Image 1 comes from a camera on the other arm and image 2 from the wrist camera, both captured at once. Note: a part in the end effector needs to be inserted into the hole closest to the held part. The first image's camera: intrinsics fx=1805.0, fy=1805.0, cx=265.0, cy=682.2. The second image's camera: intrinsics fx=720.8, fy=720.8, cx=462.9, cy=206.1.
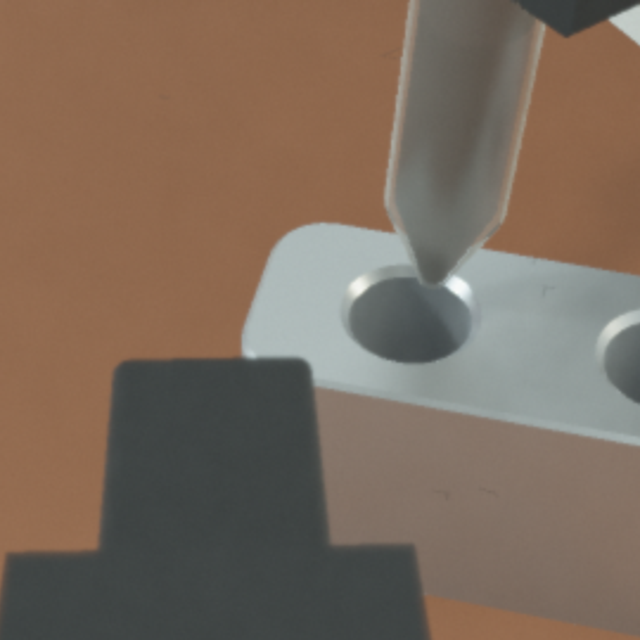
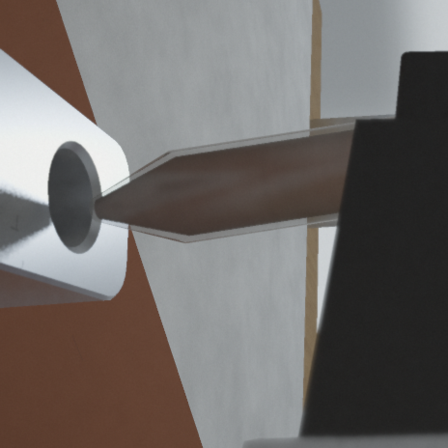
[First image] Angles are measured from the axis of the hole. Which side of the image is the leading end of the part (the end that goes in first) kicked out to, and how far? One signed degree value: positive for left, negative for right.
2.4°
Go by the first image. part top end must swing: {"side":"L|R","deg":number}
{"side":"L","deg":2.4}
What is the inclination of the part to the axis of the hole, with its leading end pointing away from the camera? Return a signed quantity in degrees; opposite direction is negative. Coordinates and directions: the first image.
4.7
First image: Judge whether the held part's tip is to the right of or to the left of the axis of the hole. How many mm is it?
2.9 mm right
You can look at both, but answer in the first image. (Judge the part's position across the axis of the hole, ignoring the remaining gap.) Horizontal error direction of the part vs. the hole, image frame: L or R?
R
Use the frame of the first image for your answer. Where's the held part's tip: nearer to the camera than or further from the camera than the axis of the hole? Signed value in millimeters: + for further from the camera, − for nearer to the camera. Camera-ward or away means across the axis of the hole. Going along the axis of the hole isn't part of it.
3.3
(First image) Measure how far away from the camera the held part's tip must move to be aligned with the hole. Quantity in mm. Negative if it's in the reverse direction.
-3.3
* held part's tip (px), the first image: [432, 277]
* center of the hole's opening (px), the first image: [410, 312]
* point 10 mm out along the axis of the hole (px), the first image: [415, 265]
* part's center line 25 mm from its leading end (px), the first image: [452, 160]
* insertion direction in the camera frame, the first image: [-0.01, 0.57, 0.82]
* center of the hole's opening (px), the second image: [77, 197]
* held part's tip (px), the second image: [95, 209]
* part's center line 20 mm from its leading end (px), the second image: [196, 194]
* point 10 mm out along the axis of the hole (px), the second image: [128, 194]
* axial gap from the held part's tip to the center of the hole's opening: 4.8 mm
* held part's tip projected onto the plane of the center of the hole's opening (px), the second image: [70, 211]
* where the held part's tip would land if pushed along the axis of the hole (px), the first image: [430, 300]
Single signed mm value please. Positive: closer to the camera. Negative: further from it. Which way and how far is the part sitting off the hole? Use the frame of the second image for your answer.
3.4
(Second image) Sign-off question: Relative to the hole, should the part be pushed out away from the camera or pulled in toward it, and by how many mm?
Out away from the camera, 3.4 mm
